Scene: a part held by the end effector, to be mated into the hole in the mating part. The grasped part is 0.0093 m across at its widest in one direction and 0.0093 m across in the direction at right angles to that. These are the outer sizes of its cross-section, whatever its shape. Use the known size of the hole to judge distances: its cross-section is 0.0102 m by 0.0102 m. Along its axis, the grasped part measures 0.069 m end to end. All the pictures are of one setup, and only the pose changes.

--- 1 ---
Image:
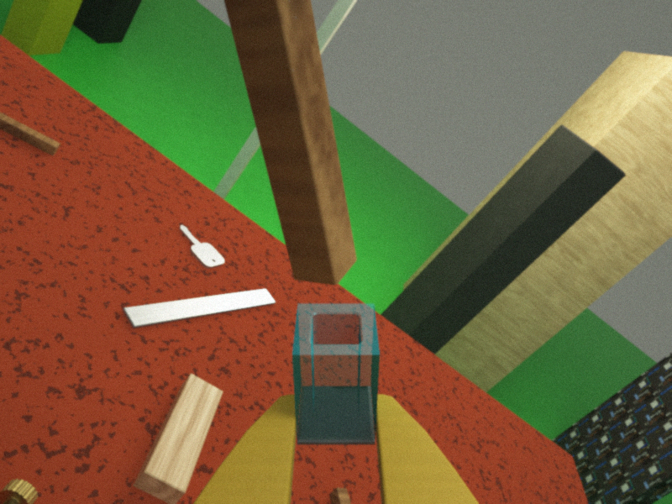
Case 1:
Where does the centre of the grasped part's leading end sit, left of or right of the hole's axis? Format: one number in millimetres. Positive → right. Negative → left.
-2.0
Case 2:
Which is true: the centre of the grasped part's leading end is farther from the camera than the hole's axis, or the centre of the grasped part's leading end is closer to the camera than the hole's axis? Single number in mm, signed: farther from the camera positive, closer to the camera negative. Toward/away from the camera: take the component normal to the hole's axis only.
-2.2
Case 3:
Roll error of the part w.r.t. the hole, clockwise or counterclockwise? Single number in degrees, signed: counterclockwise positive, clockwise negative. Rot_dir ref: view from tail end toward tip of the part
-27

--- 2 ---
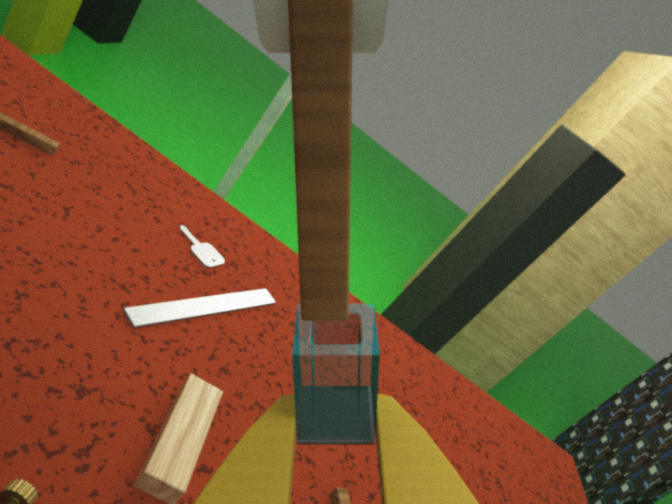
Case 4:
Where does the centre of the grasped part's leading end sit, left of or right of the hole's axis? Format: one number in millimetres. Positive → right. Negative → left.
-2.2
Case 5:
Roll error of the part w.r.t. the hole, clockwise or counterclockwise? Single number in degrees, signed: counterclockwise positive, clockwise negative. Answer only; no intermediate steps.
0

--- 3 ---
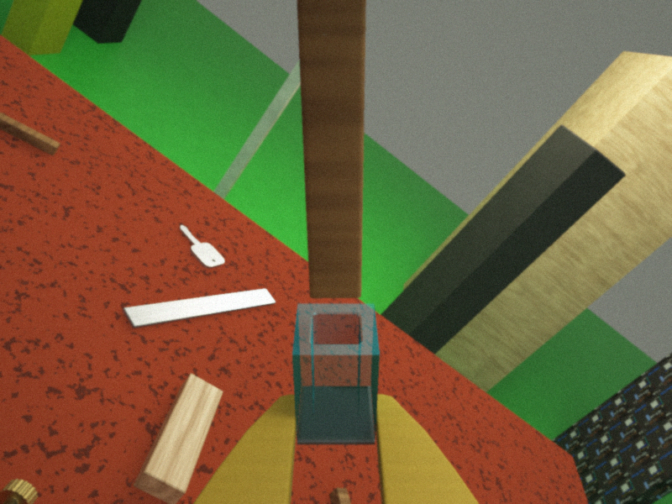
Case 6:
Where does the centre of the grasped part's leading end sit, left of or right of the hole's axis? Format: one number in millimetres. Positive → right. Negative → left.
-0.1
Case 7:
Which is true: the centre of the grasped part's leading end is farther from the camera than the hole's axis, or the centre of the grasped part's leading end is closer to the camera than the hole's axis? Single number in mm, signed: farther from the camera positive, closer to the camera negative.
-4.7
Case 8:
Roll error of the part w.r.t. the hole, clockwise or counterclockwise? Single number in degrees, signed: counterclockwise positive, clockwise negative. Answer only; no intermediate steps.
0

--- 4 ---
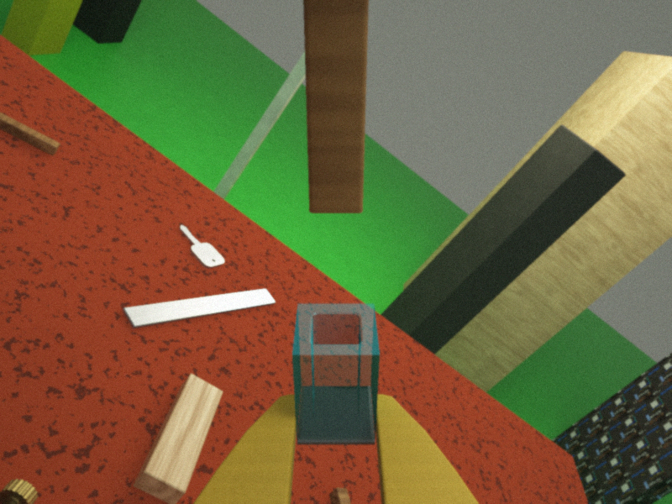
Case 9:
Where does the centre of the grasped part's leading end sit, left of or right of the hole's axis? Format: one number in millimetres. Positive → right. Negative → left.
0.0
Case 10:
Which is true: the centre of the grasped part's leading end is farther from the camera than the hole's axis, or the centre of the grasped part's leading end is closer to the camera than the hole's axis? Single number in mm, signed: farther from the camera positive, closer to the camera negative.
0.0
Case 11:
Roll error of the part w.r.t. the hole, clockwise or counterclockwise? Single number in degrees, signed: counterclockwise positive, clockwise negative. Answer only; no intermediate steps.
0
